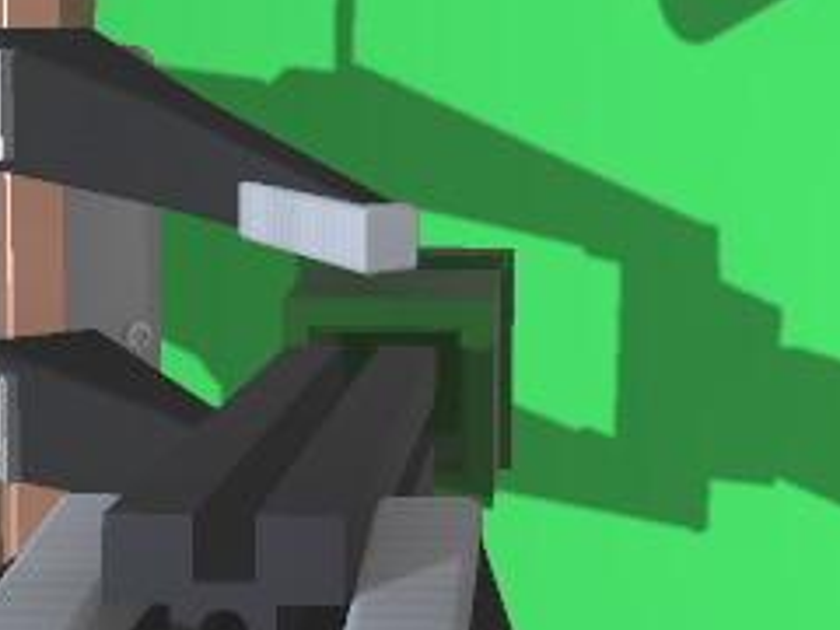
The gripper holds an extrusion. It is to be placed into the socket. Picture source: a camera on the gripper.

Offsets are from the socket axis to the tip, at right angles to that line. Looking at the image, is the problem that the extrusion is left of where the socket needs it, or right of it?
It's left of it.

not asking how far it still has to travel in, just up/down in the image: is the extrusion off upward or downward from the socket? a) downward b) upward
b

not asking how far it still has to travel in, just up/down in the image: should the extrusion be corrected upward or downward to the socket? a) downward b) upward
a

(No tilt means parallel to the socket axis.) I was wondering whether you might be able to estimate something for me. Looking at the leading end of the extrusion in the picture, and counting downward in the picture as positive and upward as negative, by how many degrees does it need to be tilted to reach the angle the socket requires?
-3.9°
